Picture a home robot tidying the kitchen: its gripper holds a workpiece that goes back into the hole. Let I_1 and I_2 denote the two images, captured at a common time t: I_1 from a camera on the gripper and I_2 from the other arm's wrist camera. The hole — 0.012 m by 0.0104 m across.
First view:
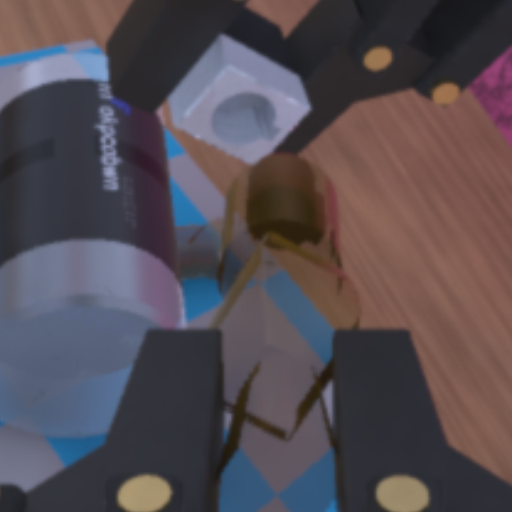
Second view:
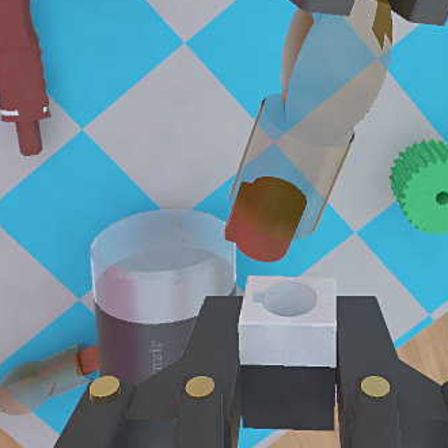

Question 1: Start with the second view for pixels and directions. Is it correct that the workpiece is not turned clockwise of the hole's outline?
Yes
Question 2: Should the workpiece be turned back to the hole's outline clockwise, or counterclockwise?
clockwise
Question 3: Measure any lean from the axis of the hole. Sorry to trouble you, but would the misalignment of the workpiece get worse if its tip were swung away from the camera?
Yes
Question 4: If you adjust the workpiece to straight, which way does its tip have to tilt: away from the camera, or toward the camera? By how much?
Toward the camera, 6 degrees
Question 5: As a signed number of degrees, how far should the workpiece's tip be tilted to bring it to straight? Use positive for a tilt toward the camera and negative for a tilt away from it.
+6°
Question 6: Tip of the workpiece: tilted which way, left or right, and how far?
19° to the left
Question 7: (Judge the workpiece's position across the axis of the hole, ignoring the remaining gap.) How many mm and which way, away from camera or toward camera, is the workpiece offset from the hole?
1 mm away from the camera.
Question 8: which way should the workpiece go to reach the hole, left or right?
right
